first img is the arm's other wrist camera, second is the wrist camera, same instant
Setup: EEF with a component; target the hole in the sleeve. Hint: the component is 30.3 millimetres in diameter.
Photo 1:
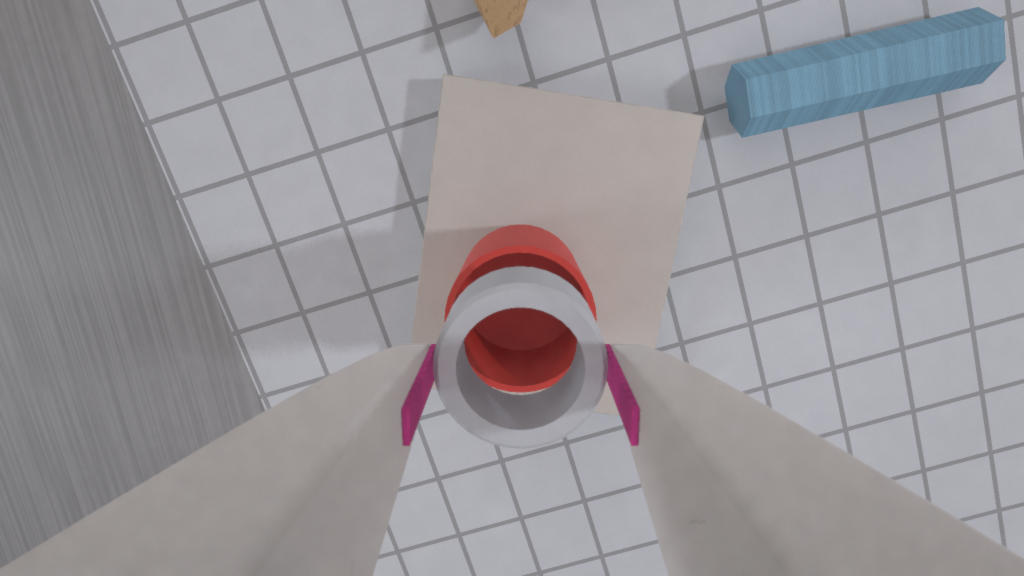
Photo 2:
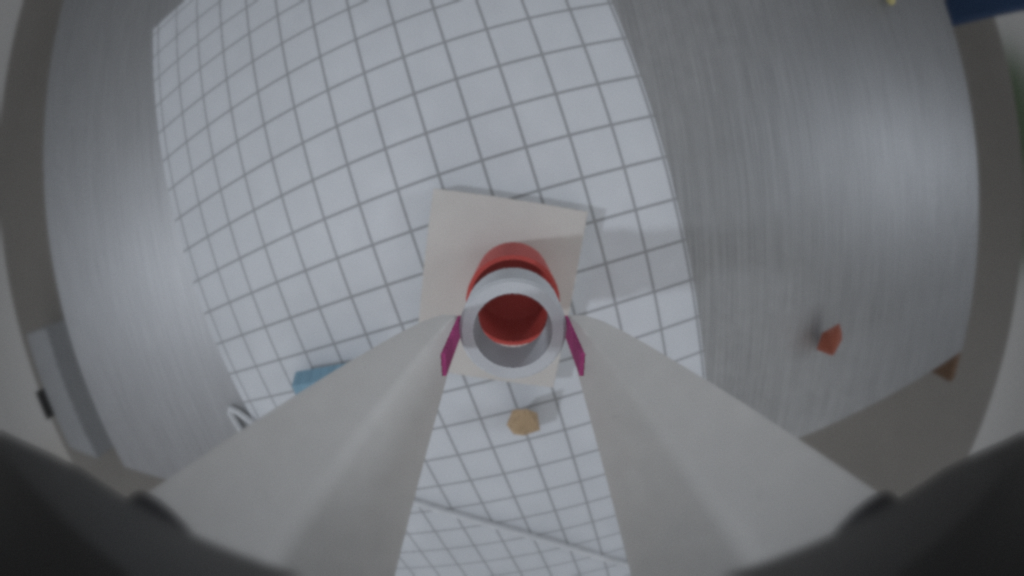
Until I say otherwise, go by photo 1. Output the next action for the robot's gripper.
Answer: It's lined up and straight, so slide it straight in.
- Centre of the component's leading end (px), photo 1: (520, 342)
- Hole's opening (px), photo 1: (520, 321)
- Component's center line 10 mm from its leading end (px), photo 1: (520, 358)
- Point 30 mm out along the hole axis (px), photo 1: (520, 367)
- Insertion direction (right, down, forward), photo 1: [0.00, -0.22, 0.97]
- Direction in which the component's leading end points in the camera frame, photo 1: [0.00, -0.22, 0.97]
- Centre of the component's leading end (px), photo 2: (512, 314)
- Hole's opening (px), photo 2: (512, 301)
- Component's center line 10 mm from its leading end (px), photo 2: (512, 324)
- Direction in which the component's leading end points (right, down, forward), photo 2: [0.00, -0.22, 0.97]
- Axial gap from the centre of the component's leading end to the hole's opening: 15.3 mm
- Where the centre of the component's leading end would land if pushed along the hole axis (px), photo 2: (512, 301)
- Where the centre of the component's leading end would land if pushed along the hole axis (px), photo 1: (520, 321)
